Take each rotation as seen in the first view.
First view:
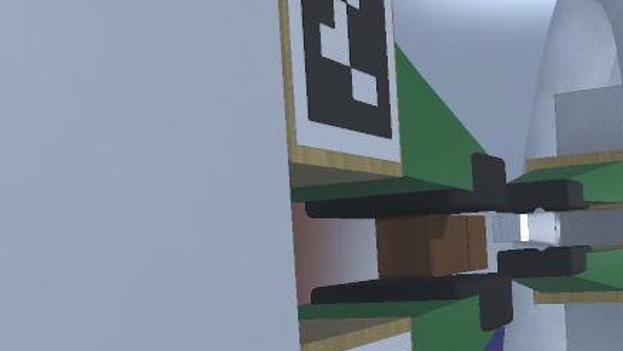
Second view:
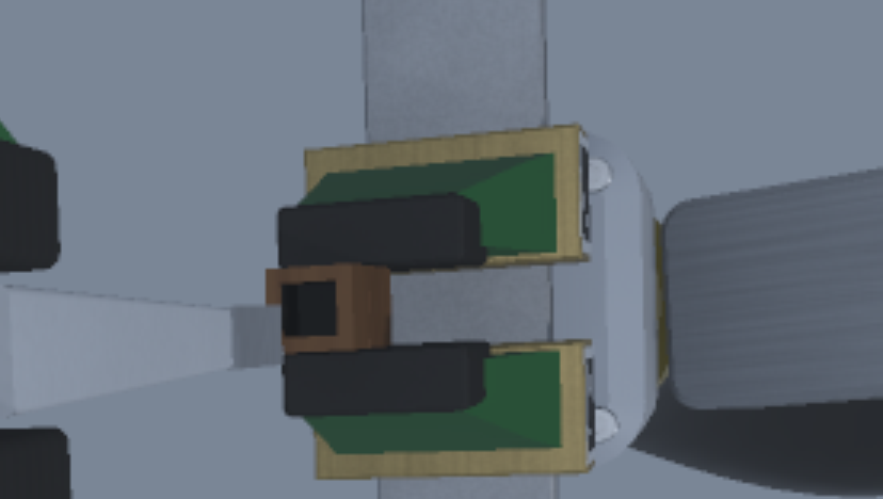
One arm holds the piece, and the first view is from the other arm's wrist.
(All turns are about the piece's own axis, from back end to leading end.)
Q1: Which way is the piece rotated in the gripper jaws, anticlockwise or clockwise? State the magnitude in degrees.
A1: 0 degrees
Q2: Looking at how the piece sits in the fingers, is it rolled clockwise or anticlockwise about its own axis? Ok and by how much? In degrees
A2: 0 degrees
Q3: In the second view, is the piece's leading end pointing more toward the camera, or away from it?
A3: away
